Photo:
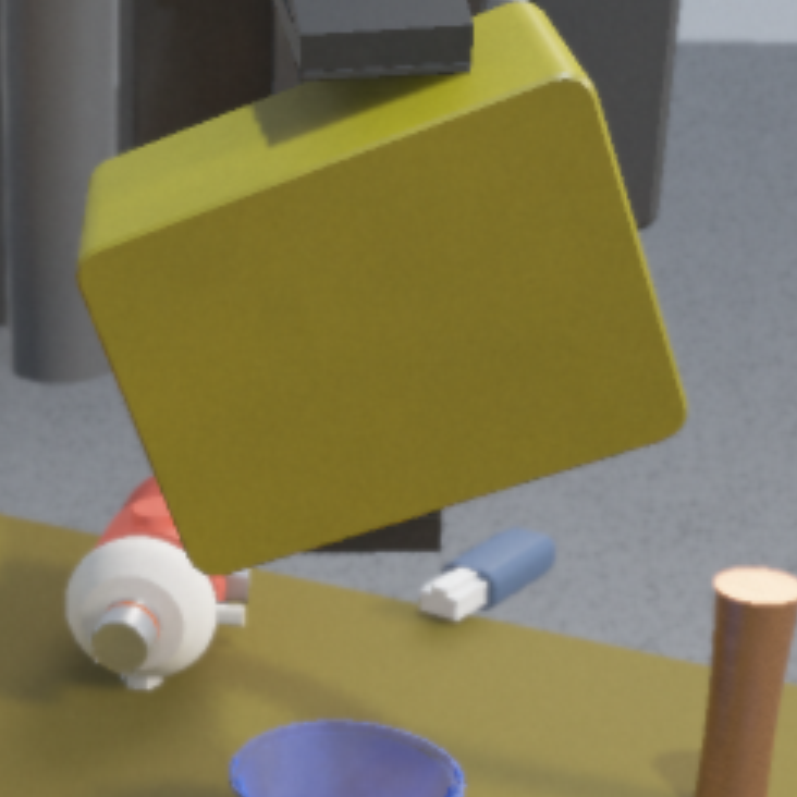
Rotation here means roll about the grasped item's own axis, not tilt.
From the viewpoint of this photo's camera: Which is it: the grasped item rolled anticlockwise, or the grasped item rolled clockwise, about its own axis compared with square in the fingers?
anticlockwise
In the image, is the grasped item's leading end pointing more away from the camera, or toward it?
toward
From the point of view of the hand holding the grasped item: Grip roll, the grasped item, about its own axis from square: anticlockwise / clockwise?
clockwise
